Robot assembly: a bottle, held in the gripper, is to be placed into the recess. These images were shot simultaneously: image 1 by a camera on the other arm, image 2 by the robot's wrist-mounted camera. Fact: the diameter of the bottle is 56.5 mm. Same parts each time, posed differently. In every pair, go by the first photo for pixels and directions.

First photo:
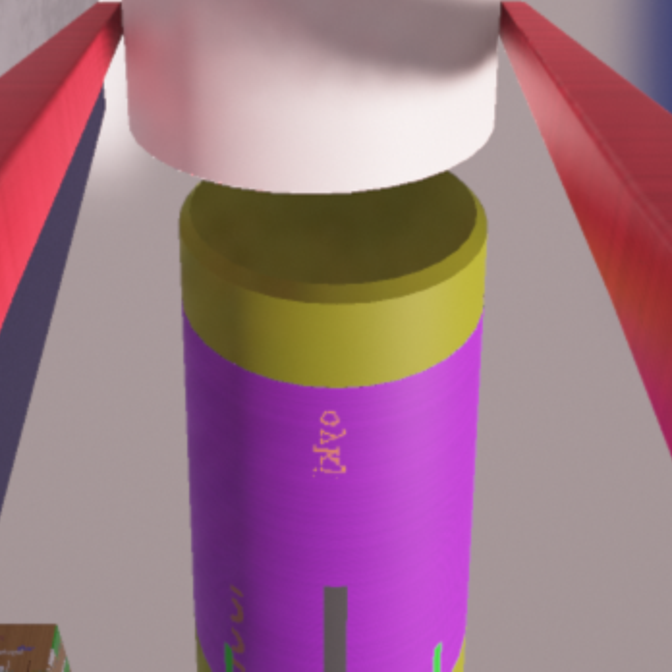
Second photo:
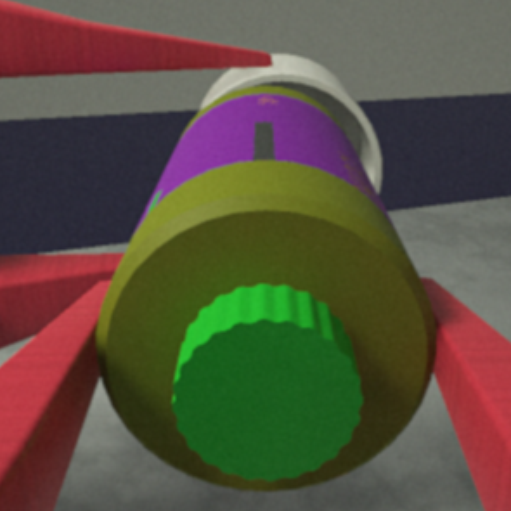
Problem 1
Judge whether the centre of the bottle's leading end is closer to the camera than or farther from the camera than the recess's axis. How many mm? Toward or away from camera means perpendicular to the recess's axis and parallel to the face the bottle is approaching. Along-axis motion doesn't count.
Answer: 5.5 mm closer

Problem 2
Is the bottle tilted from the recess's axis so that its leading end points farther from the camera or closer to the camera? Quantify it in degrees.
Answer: 0.0°
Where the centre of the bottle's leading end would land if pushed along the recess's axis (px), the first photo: (333, 118)
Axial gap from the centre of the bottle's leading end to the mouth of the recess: 15.9 mm

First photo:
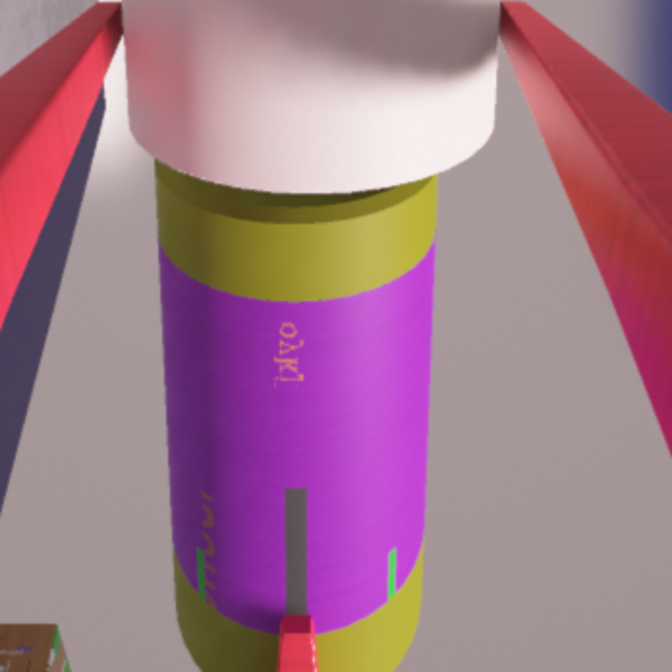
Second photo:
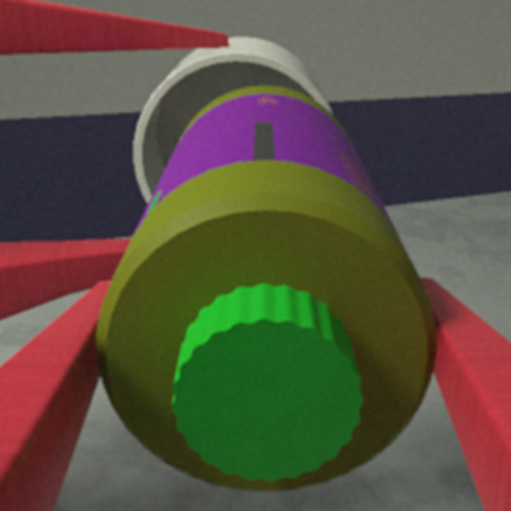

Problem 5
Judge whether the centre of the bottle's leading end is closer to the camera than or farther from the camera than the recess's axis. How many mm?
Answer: 8.5 mm farther

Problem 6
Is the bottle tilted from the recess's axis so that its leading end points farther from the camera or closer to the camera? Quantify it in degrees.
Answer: 0.0°
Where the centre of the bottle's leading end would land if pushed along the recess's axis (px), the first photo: (296, 90)
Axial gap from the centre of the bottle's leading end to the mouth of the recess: 10.8 mm

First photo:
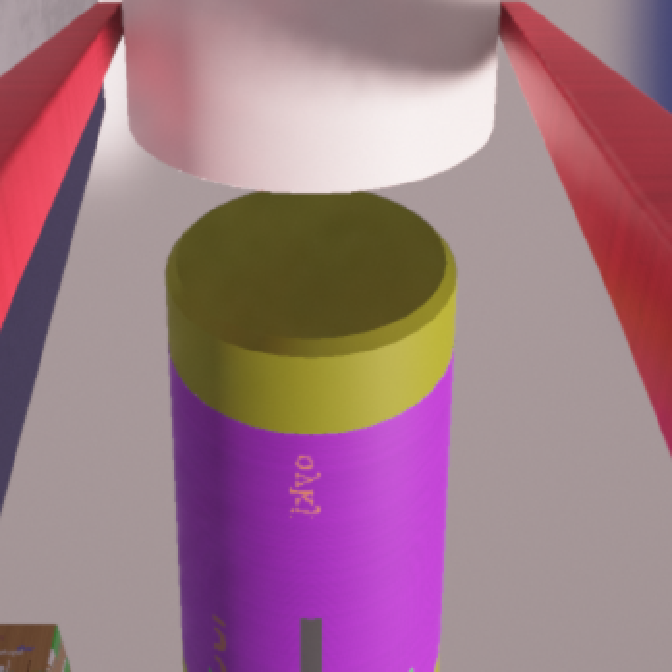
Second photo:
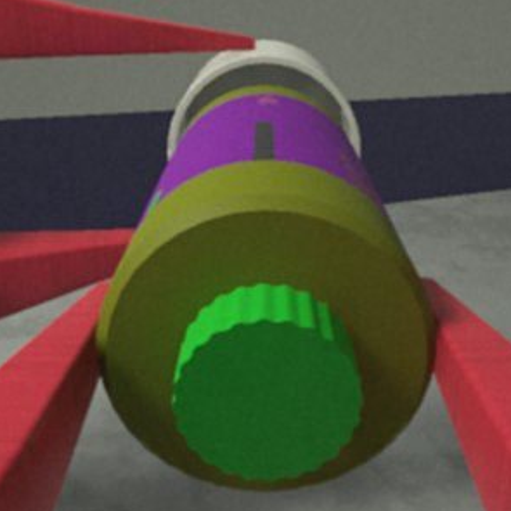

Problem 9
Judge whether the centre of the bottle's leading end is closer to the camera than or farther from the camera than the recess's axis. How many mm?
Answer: 0.0 mm

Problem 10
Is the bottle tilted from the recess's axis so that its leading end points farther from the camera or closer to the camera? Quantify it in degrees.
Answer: 0.0°
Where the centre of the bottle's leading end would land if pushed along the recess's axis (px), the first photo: (311, 106)
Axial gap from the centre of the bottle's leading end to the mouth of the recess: 29.7 mm

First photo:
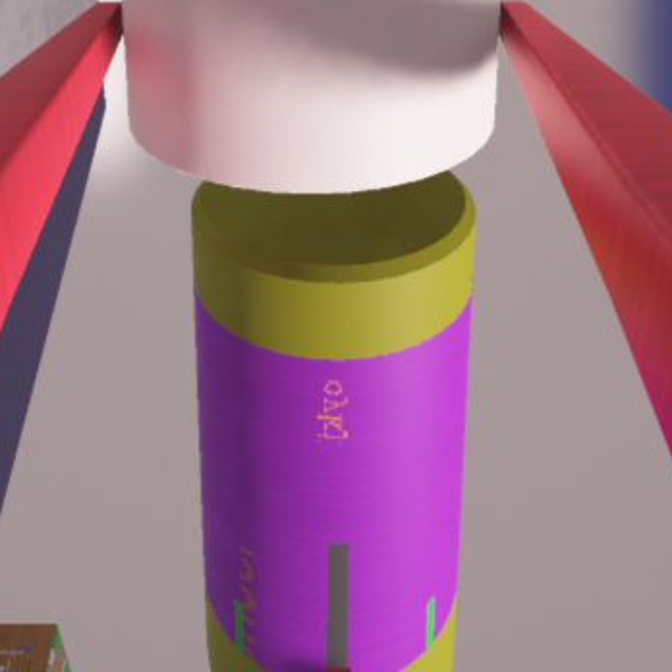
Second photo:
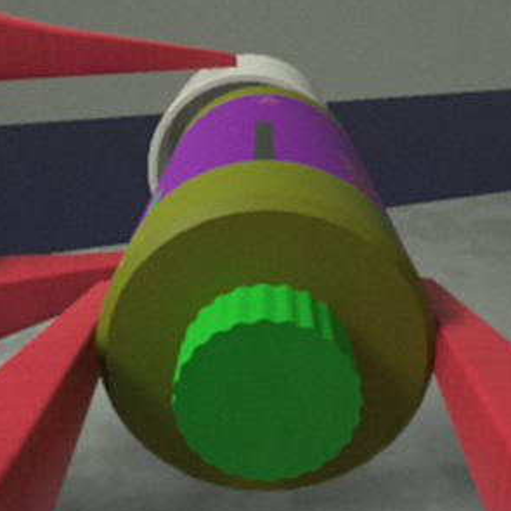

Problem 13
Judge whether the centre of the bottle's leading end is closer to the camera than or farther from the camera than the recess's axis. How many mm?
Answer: 5.8 mm farther

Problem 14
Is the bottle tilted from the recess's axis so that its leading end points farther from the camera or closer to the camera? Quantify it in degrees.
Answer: 0.0°
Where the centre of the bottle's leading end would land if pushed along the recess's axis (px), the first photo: (333, 95)
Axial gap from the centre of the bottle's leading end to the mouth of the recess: 20.0 mm
